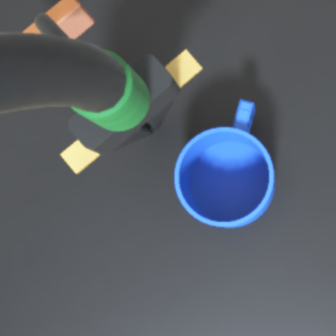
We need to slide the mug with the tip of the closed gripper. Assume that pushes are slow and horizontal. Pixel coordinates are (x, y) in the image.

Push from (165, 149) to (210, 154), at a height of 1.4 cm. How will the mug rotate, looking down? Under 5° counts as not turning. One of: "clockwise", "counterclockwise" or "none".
clockwise
